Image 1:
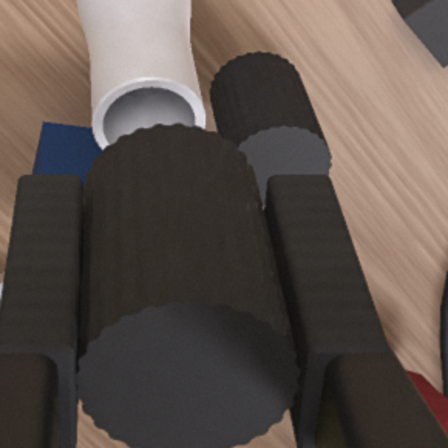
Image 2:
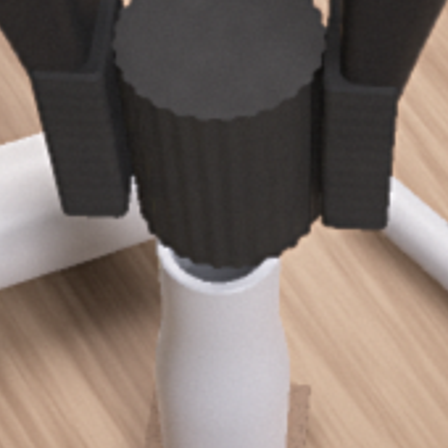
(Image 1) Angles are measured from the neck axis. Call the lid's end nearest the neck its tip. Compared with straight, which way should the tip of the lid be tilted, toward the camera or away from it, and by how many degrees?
Toward the camera, 2.4°

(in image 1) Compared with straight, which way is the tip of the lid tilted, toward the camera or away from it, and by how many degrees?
Away from the camera, 2.4°

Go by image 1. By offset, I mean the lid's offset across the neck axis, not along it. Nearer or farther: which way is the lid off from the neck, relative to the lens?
Farther

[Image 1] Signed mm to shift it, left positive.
2 mm

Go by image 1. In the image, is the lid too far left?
No

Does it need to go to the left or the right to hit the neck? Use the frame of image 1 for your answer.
left

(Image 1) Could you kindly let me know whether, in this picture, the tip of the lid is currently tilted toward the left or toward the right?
The tip is tilted toward the right.

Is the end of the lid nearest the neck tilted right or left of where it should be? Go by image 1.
right

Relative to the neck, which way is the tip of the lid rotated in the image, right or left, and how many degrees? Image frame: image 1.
Right, 2.1 degrees
